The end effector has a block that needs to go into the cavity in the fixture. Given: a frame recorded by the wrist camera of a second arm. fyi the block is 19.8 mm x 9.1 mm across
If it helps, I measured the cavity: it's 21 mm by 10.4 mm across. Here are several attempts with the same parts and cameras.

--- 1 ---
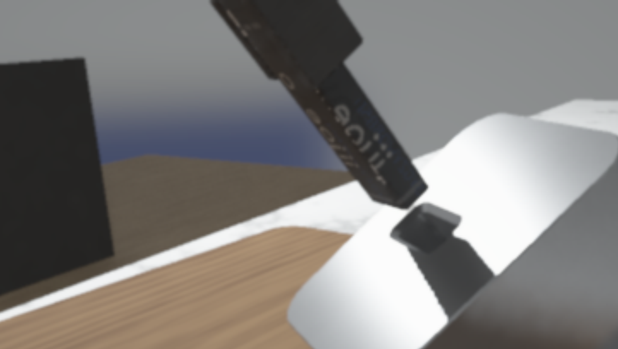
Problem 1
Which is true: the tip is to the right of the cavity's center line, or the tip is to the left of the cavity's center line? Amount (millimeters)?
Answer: 0.0 mm
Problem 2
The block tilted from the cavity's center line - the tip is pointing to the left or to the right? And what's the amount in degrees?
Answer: 0°
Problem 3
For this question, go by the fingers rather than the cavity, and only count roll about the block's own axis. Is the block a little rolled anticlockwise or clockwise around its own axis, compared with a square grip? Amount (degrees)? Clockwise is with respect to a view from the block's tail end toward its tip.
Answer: Anticlockwise, 4°
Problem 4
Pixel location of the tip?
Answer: (399, 194)
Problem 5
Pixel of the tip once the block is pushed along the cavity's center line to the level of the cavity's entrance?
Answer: (418, 220)

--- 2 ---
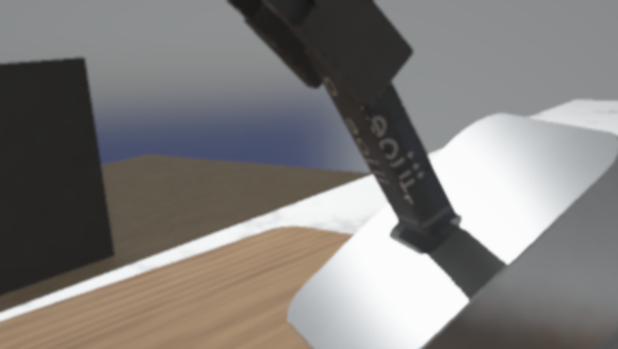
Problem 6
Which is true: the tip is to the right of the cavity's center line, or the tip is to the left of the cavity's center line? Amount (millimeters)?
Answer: Right, 1.7 mm
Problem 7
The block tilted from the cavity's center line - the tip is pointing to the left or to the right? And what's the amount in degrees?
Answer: Left, 8°
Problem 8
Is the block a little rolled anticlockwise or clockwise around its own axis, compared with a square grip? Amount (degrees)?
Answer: Clockwise, 1°
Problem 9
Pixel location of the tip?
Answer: (427, 219)
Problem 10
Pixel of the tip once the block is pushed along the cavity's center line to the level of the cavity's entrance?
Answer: (432, 226)

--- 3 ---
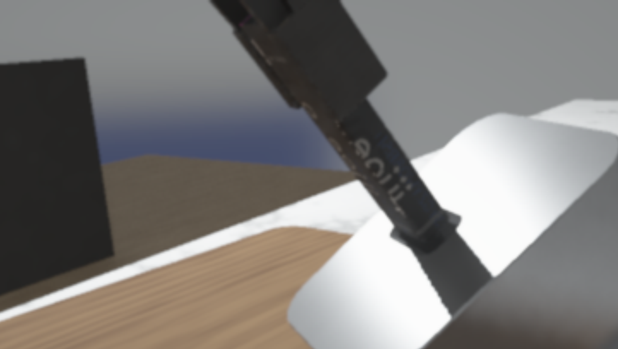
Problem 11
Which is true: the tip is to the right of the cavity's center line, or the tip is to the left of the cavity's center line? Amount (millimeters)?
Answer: 0.0 mm
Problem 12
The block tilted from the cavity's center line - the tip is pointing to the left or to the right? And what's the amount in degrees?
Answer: 0°
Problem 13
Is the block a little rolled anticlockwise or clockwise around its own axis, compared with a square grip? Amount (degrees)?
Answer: 0°
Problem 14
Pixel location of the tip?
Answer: (420, 221)
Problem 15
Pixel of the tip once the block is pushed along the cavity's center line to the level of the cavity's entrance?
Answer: (423, 227)

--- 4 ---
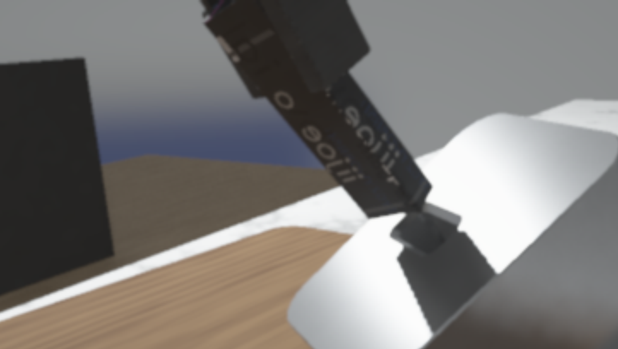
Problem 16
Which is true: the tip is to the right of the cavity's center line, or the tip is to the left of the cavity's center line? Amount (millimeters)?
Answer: Left, 1.3 mm
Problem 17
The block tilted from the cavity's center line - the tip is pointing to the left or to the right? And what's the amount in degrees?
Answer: Right, 2°
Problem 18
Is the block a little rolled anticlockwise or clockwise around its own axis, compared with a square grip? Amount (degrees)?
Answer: Anticlockwise, 14°
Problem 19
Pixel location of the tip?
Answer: (400, 203)
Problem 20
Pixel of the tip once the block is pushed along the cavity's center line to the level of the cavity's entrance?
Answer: (415, 224)

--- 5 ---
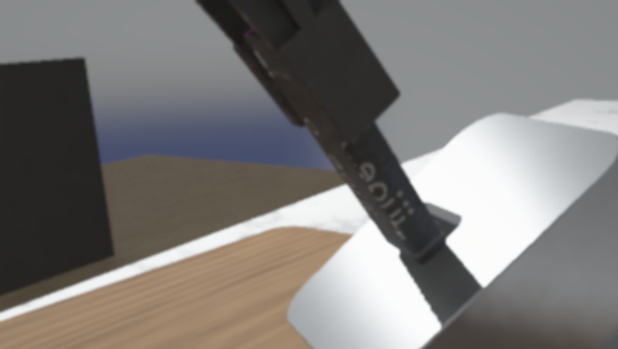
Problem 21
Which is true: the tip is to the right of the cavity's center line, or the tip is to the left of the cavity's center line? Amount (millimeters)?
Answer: Left, 3.7 mm
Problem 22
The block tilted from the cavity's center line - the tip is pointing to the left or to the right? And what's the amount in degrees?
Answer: Left, 3°
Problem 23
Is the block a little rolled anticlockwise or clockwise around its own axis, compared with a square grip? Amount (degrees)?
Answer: 0°
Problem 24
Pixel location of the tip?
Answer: (415, 241)
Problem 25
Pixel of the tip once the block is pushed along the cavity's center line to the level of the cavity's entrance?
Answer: (419, 245)

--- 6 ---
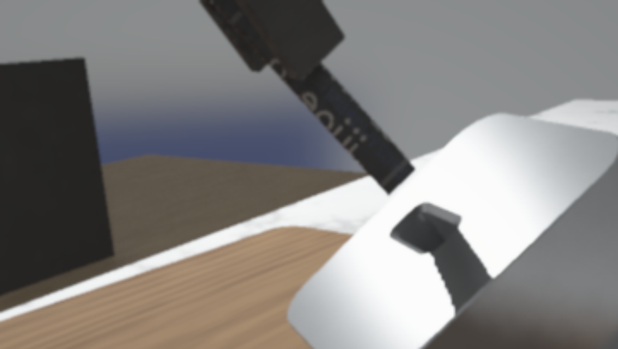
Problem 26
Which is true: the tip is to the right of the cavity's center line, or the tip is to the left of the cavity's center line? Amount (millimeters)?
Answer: Right, 2.3 mm
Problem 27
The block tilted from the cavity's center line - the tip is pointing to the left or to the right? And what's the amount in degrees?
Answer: Right, 6°
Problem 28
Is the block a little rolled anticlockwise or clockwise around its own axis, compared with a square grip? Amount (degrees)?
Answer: Clockwise, 15°
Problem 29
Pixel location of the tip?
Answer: (402, 181)
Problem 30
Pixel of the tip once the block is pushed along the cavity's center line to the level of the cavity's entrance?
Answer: (426, 215)

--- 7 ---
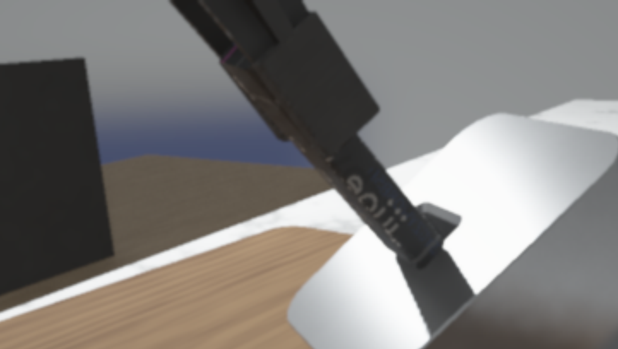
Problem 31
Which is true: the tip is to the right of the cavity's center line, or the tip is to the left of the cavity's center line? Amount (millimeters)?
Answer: Left, 4.6 mm
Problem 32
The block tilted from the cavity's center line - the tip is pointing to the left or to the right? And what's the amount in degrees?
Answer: Right, 3°
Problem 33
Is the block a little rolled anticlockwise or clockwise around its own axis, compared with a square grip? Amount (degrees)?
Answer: 0°
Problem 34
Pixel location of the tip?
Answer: (414, 245)
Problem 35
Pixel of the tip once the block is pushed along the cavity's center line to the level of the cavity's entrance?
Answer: (417, 249)
